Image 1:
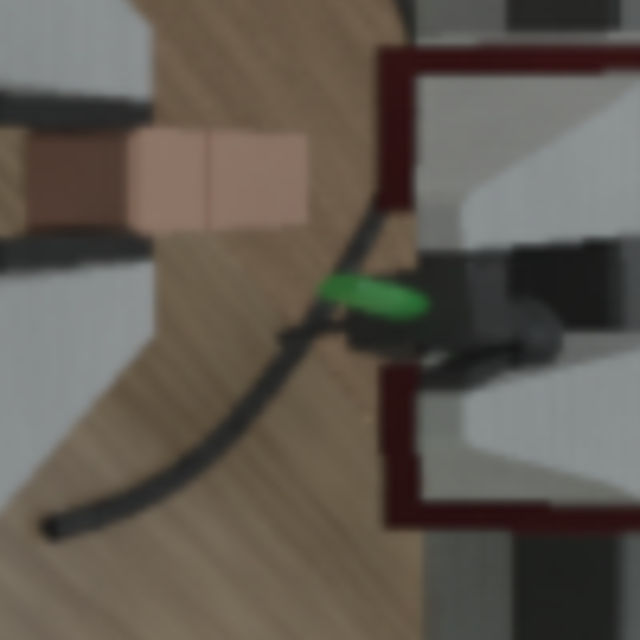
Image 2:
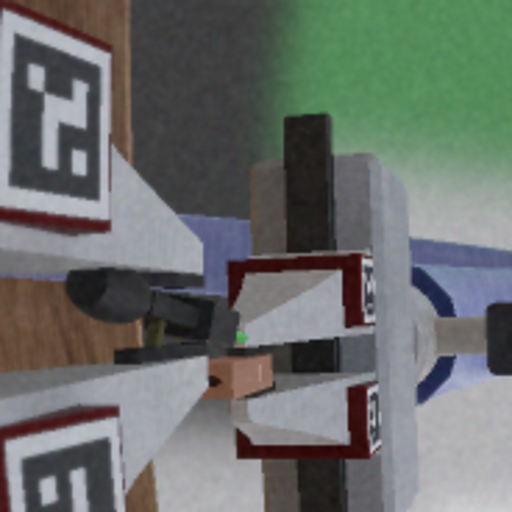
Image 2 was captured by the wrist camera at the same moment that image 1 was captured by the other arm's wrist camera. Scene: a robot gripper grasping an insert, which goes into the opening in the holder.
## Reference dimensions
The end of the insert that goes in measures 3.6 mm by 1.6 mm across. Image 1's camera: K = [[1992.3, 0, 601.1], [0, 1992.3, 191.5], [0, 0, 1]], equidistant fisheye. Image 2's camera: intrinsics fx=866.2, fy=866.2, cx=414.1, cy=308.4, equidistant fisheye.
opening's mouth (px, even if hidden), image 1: x=254, y=179
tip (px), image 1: x=338, y=286
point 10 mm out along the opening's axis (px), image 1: x=312, y=179
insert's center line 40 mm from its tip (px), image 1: x=504, y=334
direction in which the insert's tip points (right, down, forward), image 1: [-0.24, -0.15, -0.96]
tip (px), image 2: x=238, y=336
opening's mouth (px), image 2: x=209, y=381
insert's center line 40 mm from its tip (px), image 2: x=124, y=296
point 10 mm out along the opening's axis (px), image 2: x=187, y=387
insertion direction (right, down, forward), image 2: [0.12, -0.01, 0.99]
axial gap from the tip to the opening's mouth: 1.0 mm
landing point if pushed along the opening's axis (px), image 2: x=240, y=336
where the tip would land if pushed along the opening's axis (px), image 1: x=332, y=287
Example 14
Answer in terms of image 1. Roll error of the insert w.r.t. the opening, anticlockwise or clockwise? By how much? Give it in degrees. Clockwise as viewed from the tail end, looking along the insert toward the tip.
Unclear from this view: probably between 26° clockwise and 6° anticlockwise. I'd look again from closer, or from another side.
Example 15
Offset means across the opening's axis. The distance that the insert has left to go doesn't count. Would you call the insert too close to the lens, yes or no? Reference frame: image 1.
Yes
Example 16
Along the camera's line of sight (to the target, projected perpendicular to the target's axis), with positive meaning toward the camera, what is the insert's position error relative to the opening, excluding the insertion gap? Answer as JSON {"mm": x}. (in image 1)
{"mm": 5.3}
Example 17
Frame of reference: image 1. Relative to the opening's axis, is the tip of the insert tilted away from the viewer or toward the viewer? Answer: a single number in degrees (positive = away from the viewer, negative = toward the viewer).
-2
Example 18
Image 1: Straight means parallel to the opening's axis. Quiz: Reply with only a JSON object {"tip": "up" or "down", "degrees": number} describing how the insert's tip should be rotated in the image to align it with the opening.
{"tip": "down", "degrees": 9}
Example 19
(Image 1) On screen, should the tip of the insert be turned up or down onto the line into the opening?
down
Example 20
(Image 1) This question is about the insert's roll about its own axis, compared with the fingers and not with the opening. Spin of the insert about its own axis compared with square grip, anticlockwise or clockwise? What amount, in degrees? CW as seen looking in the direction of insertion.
Unclear from this view: probably between 21° clockwise and 11° anticlockwise. A closer look or another angle would help.
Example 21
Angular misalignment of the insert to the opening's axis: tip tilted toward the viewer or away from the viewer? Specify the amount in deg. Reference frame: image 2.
0°
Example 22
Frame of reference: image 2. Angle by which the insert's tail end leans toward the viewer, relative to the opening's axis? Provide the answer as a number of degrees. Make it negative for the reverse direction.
0
